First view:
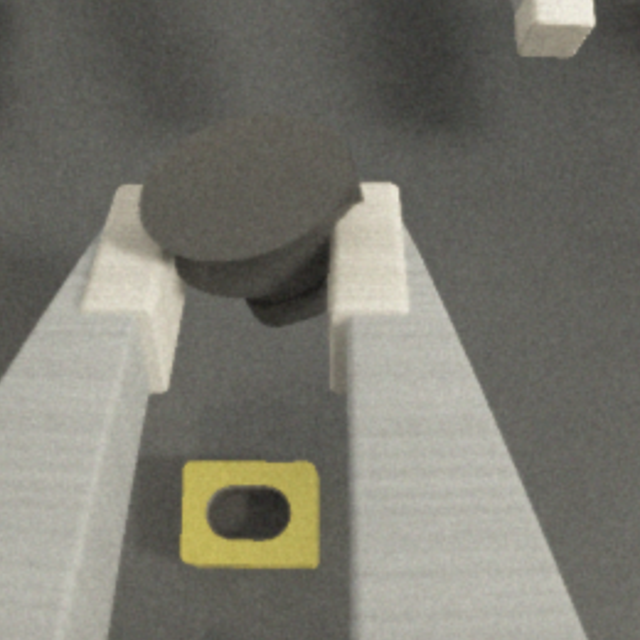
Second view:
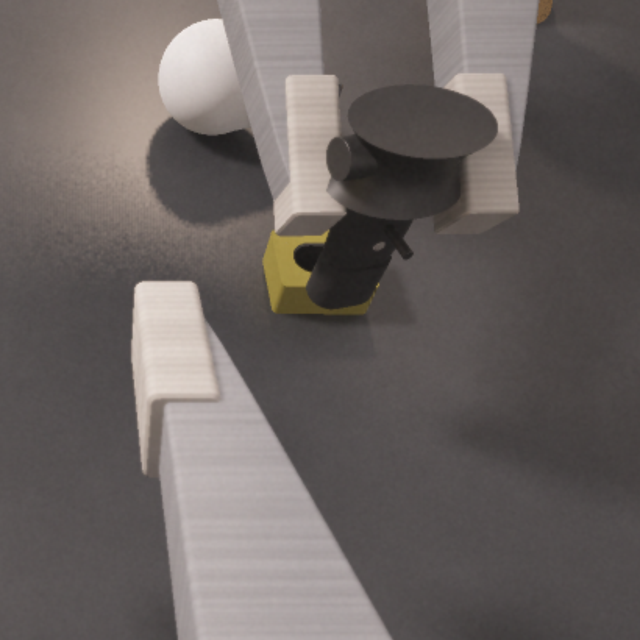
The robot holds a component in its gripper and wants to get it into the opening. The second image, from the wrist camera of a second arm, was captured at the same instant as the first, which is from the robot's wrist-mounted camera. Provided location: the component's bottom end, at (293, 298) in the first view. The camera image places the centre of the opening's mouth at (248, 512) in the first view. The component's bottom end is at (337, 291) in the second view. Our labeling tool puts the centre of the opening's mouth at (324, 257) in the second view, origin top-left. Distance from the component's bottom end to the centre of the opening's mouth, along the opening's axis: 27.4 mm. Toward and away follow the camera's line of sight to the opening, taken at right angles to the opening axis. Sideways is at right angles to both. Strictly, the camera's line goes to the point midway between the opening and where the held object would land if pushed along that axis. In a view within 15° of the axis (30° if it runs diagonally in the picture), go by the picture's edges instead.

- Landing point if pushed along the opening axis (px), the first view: (304, 345)
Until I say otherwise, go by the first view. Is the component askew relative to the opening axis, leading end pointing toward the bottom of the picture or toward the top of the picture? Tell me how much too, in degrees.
2 degrees up
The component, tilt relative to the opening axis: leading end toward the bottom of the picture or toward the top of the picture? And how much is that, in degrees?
2 degrees up
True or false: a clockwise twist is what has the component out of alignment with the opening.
False
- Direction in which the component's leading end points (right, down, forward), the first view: [0.09, 0.39, 0.91]
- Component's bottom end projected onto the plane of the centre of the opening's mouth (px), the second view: (307, 362)
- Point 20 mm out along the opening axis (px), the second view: (345, 204)
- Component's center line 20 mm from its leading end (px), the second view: (370, 226)
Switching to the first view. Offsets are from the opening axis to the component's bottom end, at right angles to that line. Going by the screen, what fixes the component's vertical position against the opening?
Bring it lower
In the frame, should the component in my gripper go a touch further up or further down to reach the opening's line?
down
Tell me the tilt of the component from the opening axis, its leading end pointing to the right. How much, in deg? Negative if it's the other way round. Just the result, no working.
3
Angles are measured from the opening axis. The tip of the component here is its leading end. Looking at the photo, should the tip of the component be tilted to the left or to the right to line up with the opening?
To the left.
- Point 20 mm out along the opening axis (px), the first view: (232, 498)
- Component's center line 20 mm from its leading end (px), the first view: (275, 257)
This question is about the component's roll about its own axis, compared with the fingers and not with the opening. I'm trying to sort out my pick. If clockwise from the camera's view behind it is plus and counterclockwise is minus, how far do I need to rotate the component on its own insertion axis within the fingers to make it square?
16°
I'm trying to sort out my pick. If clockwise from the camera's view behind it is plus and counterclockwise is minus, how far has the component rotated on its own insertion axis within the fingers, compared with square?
-16°
